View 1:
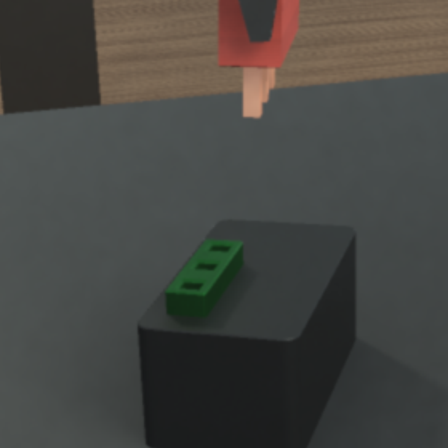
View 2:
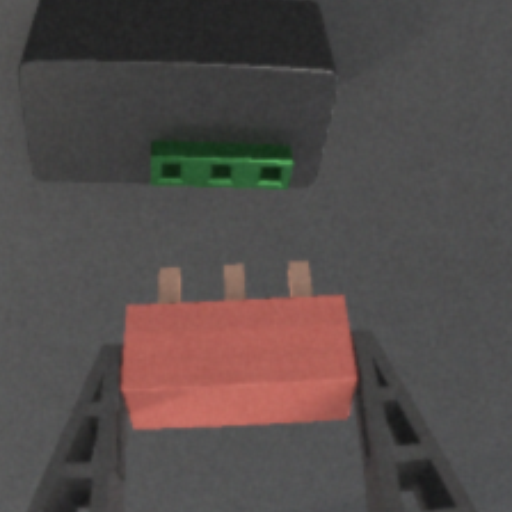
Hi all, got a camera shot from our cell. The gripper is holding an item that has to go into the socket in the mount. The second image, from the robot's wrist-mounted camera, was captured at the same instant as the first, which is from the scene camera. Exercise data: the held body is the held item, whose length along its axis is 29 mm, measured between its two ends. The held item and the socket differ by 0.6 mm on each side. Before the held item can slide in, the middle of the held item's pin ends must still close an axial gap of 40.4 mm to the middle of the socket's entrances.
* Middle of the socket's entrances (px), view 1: [205, 264]
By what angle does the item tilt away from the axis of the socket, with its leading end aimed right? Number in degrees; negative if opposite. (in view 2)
1
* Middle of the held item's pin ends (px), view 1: [259, 100]
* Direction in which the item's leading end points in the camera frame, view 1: [0.02, 0.92, 0.40]
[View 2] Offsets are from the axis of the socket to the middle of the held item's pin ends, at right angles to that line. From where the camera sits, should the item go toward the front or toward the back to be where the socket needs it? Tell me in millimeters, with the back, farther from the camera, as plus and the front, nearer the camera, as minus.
+14.2 mm
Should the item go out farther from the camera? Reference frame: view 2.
Yes
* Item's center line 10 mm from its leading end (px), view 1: [260, 55]
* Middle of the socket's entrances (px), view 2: [221, 174]
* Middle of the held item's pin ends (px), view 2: [234, 271]
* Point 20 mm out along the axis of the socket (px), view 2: [224, 238]
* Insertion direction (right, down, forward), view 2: [-0.03, -0.80, 0.60]
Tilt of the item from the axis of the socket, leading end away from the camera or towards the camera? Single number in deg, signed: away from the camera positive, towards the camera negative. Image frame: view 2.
3
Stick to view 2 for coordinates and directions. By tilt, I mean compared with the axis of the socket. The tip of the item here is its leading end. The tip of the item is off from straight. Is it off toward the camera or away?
away
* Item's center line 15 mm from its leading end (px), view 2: [237, 336]
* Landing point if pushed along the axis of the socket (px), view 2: [225, 129]
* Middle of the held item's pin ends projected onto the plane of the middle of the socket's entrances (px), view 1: [264, 268]
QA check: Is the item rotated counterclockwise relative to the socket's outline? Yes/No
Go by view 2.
Yes
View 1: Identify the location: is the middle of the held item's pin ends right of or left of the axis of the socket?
Right
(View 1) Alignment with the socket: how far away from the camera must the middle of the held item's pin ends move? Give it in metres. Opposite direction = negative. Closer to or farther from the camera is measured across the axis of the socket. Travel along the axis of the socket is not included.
0.0038
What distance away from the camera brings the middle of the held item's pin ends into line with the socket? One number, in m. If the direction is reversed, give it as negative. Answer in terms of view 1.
0.0038
